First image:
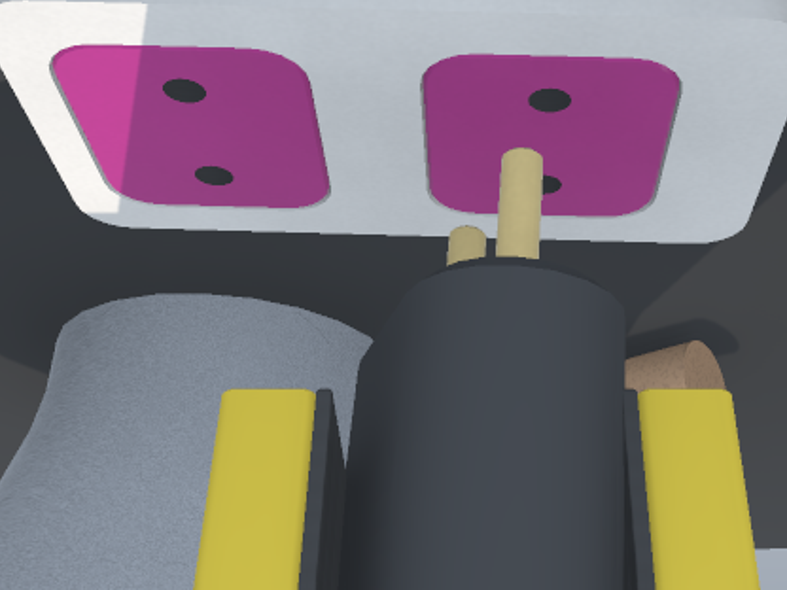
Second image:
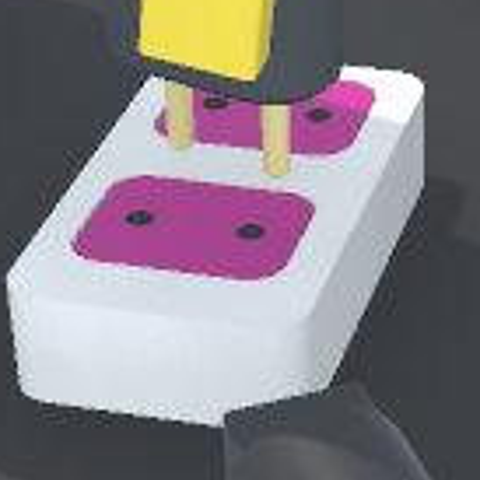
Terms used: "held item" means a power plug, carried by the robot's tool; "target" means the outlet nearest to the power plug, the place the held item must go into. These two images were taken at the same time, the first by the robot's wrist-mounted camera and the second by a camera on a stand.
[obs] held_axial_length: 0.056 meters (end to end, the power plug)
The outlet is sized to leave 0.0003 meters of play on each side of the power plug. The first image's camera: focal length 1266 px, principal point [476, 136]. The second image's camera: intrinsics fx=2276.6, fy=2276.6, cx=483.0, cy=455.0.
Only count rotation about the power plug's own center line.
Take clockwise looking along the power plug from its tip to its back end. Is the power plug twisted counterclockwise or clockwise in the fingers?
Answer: counterclockwise

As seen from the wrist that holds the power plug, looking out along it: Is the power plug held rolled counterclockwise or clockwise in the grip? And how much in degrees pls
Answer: 18.1° clockwise

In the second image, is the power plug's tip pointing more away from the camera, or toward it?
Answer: away

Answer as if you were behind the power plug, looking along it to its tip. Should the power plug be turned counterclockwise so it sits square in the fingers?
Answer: yes

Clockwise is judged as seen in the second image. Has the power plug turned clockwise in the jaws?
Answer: yes
